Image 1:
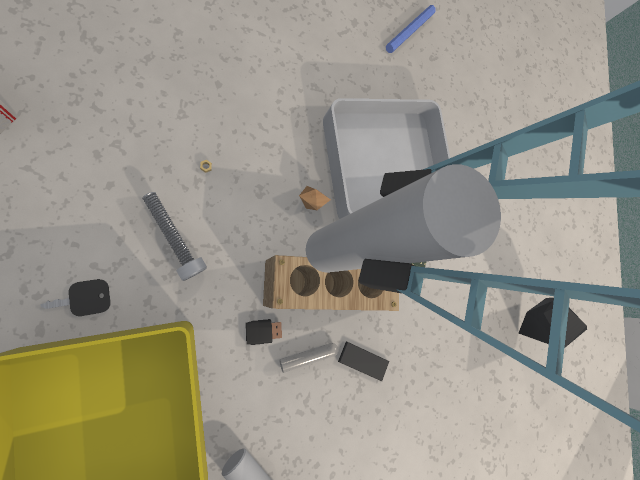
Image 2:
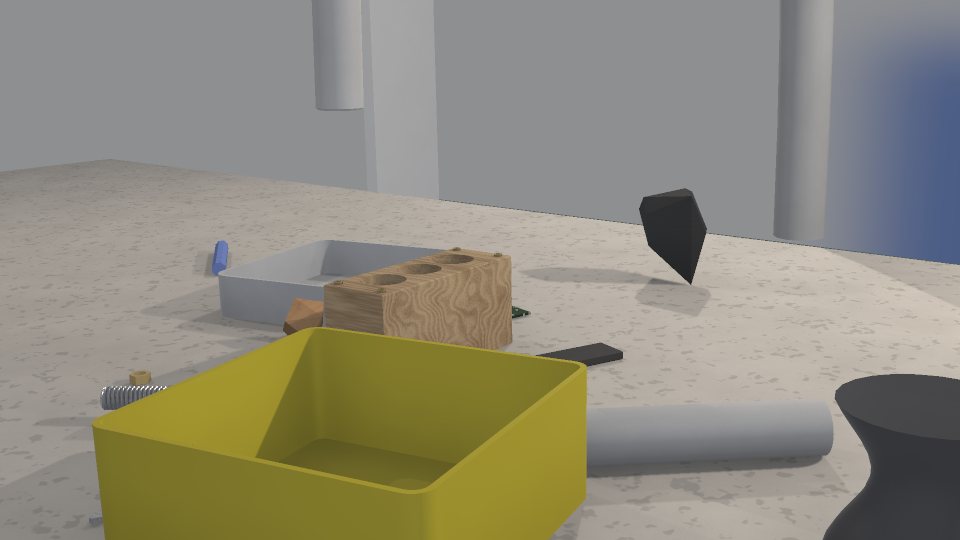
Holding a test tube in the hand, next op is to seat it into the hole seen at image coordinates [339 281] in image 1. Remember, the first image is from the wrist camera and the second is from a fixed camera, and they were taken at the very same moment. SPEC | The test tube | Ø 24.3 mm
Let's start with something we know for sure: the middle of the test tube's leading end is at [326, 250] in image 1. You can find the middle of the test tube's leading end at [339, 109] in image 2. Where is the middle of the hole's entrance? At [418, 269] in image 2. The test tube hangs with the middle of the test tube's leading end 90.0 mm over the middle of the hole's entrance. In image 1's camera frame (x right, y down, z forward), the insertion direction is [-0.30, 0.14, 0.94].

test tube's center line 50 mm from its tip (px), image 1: [365, 238]
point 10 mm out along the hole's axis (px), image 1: [343, 281]
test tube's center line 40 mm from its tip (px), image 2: [337, 28]
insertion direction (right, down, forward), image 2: [0.02, 0.97, 0.23]
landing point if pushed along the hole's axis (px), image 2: [348, 281]
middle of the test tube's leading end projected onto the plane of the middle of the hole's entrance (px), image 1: [291, 262]
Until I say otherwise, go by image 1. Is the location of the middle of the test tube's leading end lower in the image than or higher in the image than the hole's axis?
higher
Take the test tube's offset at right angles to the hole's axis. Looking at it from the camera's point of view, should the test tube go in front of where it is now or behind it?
behind
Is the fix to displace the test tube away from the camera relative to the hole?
Yes
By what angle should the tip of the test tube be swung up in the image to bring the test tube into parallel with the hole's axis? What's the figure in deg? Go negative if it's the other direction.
-1
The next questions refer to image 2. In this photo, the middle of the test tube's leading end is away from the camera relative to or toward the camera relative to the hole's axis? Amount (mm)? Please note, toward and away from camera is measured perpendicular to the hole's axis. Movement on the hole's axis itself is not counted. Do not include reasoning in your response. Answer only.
toward, 21.0 mm
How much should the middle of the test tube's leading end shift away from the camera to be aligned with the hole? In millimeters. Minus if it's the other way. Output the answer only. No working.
21.0
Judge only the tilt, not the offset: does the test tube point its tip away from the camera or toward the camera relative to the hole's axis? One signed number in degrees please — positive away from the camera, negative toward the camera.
0
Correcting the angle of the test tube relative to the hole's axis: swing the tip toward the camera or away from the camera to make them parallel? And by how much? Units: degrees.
0°
